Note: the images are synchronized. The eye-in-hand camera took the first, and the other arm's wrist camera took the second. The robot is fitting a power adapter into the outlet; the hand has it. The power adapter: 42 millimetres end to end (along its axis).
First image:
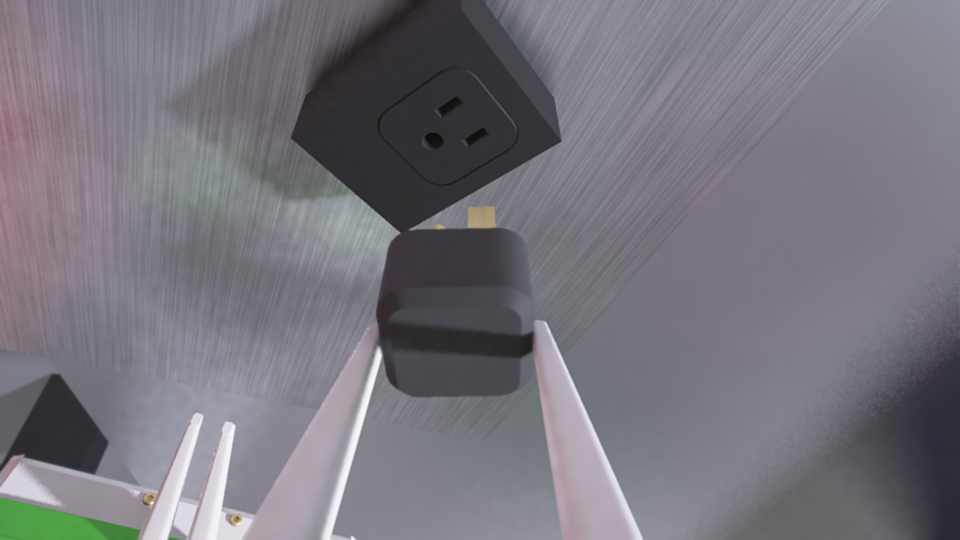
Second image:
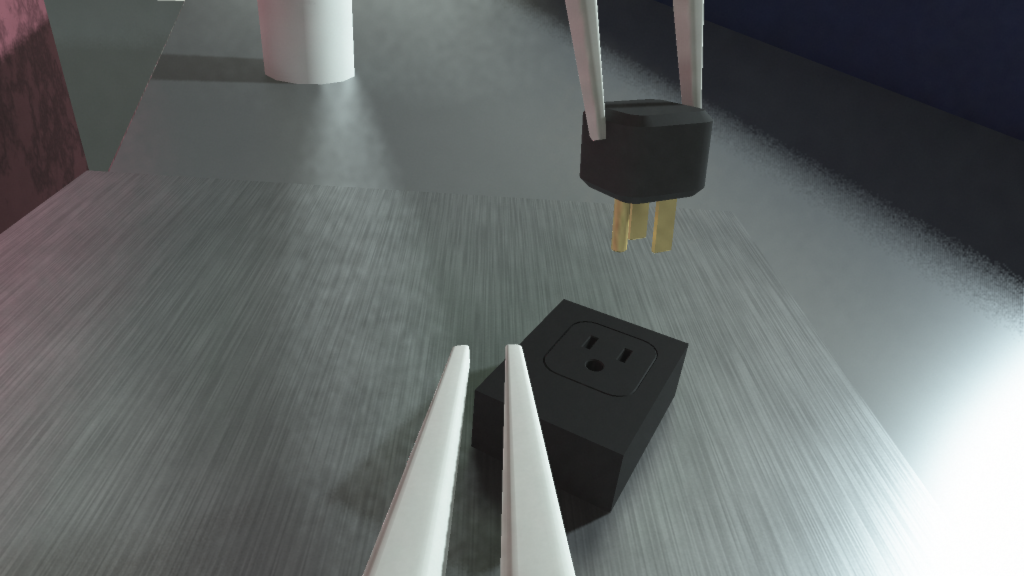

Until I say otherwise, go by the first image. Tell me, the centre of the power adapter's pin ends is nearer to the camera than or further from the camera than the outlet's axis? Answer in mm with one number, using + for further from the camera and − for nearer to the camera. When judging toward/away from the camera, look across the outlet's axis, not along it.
+1
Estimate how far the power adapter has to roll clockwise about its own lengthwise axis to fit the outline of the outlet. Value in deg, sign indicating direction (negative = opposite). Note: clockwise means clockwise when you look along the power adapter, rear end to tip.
-35
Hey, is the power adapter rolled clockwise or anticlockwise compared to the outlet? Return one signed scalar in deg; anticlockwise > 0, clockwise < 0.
-35
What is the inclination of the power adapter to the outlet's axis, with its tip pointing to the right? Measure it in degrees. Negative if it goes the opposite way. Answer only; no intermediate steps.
+1
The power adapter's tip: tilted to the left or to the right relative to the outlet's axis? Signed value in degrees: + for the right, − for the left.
+1
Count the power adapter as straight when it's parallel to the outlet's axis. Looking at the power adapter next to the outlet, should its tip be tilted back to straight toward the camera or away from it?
Its tip should be tilted back toward the camera.
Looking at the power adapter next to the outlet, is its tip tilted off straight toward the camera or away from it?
Its tip is tilted off away from the camera.
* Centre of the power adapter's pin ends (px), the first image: (461, 230)
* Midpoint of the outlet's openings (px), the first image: (448, 131)
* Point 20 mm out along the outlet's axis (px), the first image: (446, 174)
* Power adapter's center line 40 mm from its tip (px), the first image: (457, 347)
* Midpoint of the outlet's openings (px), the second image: (601, 356)
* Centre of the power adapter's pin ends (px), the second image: (634, 247)
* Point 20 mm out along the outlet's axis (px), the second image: (610, 306)
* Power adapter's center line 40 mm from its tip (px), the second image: (646, 114)
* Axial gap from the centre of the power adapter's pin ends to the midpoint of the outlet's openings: 41 mm
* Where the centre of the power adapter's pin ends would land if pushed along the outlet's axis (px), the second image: (613, 355)
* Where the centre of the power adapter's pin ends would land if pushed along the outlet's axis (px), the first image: (462, 133)
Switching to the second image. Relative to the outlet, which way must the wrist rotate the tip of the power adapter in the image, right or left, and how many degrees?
Left, 6 degrees
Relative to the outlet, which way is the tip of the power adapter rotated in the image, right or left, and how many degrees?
Right, 6 degrees
